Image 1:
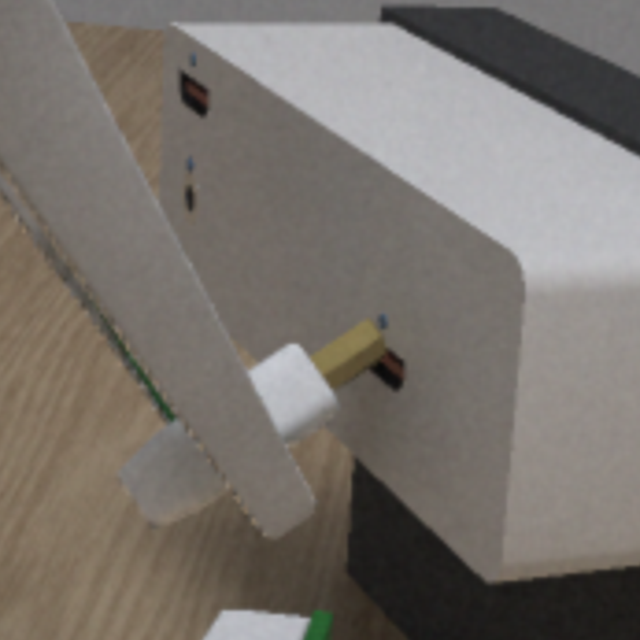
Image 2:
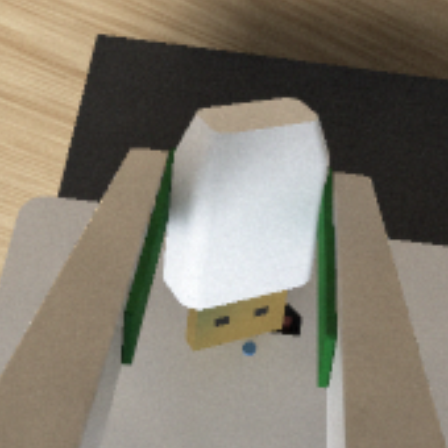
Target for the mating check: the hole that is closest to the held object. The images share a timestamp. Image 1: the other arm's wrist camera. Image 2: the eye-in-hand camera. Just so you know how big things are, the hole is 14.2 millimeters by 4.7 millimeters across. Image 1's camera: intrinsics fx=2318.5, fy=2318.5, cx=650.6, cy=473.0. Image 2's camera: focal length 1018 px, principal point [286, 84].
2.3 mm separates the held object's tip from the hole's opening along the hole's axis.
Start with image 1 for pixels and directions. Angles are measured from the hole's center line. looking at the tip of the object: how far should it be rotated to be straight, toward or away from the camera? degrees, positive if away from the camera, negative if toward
+12°
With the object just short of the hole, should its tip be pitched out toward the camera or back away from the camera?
Back away from the camera
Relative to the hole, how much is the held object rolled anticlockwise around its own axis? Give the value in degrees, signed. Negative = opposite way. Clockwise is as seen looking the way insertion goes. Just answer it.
+31
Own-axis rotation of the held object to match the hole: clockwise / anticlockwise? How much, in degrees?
clockwise, 31°
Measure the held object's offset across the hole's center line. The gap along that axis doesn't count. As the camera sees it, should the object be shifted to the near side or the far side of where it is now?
the far side
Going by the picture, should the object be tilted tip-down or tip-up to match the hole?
tip-down
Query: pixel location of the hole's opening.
[381, 361]
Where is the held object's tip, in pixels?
[374, 340]
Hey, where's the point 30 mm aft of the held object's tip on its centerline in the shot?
[166, 481]
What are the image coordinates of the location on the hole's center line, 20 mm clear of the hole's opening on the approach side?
[225, 372]
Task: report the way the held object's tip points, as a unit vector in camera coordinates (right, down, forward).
[0.79, -0.57, 0.22]
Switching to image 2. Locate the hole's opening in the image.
[253, 314]
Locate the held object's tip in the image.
[231, 331]
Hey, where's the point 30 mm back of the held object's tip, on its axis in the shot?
[254, 145]
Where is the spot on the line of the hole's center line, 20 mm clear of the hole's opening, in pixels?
[264, 257]
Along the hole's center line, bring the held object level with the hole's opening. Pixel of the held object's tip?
[230, 337]
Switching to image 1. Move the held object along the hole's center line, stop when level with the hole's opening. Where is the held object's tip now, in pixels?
[392, 339]
